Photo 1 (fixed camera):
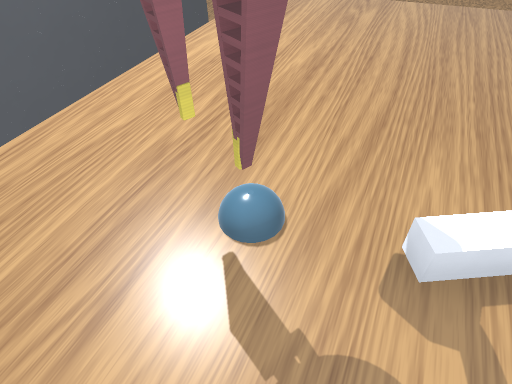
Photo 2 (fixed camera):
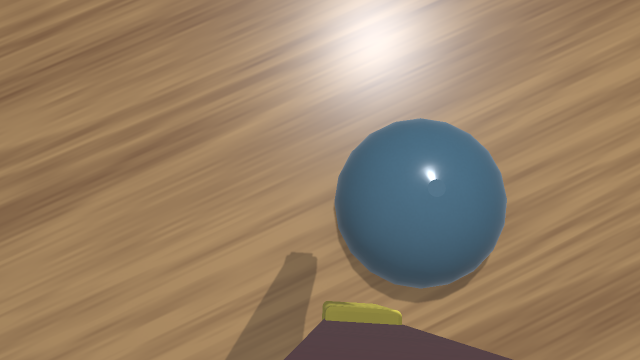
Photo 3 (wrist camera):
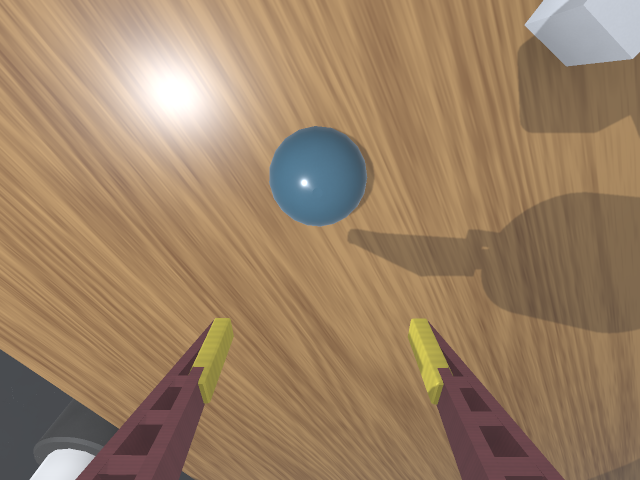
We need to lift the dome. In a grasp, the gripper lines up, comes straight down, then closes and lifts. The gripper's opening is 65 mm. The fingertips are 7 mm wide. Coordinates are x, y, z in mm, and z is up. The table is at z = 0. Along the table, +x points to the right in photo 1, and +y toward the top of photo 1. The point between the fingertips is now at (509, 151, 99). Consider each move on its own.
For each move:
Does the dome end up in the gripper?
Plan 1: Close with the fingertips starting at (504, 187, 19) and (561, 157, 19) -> No.
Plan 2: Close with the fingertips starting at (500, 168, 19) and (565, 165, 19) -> No.
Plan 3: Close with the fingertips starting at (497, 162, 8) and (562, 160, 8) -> Yes.
